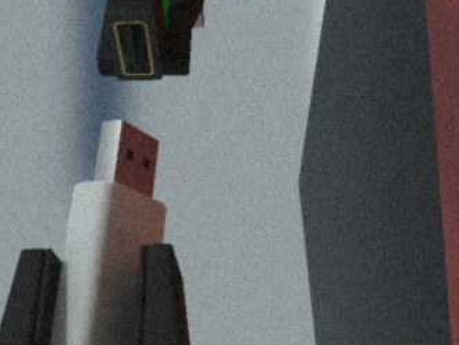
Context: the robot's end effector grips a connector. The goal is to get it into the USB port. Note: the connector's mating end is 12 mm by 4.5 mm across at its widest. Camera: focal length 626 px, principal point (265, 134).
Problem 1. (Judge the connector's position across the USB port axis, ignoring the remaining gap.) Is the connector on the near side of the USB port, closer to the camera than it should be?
No
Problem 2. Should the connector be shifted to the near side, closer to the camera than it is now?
Yes
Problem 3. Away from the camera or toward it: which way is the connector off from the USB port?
away
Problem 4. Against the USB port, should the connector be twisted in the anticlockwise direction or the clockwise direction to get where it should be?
clockwise
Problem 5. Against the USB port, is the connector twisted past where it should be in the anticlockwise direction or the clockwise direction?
anticlockwise
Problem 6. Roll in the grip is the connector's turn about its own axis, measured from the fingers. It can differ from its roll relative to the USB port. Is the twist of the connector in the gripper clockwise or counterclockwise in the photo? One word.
counterclockwise
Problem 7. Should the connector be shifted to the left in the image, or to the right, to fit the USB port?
It should be shifted to the left.
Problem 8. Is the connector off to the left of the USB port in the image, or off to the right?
It's off to the right.
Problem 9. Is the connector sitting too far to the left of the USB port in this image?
No
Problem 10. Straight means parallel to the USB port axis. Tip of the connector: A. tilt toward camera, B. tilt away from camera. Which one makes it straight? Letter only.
B
